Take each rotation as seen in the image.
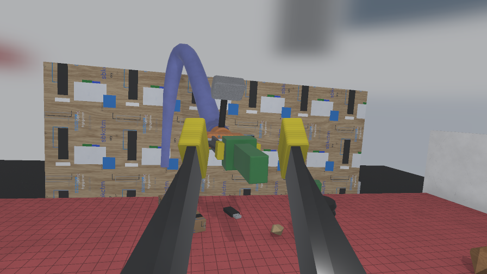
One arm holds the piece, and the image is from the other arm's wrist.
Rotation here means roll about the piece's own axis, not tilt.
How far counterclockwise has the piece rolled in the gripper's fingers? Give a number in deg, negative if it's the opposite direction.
3.1
